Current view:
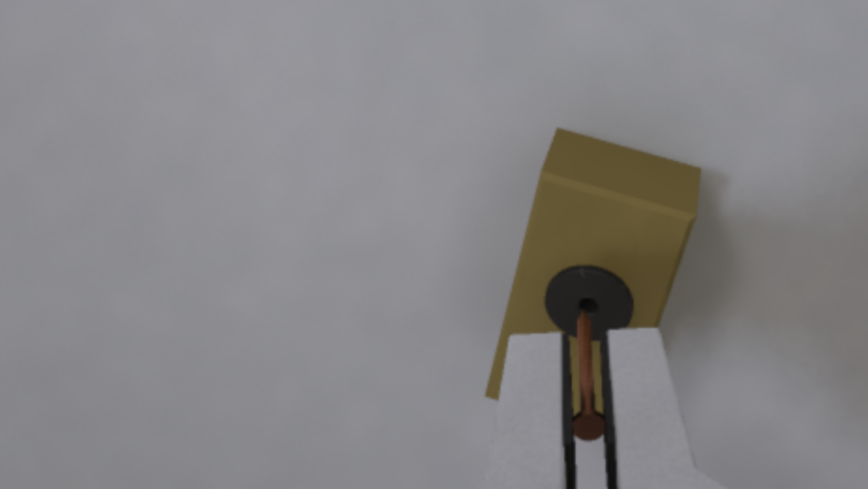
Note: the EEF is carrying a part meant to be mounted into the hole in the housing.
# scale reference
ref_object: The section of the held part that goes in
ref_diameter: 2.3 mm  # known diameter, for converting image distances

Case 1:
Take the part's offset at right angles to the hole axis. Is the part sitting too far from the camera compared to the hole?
No

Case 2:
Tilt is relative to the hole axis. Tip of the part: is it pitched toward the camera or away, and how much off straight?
Away, 4.6°

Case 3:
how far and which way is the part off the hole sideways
1 mm left

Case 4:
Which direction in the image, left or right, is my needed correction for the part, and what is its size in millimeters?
Right, 1 mm

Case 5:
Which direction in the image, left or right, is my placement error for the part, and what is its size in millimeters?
Left, 1 mm

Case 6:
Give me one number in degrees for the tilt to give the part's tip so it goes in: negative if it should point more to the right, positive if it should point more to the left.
-10.0°

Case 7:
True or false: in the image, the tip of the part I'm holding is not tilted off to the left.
False

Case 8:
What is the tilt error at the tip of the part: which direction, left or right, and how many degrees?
Left, 10.0°
